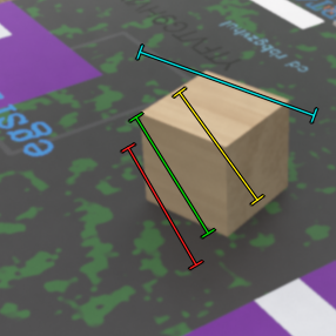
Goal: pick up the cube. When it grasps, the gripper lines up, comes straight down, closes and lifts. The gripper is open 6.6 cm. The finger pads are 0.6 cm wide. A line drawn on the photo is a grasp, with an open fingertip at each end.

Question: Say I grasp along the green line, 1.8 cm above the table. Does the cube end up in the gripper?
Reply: No.
